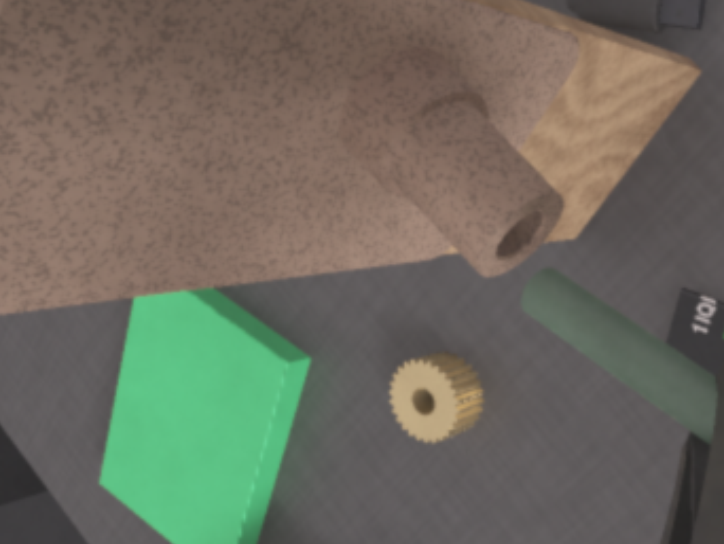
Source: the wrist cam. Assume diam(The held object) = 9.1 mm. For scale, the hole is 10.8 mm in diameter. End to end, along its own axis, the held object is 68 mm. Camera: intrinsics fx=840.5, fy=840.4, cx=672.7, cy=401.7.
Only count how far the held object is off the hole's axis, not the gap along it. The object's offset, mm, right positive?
-4 mm

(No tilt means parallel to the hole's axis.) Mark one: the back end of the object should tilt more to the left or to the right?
left

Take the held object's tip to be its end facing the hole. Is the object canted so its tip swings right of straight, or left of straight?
Left

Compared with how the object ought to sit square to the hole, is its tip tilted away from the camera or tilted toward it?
Away from the camera
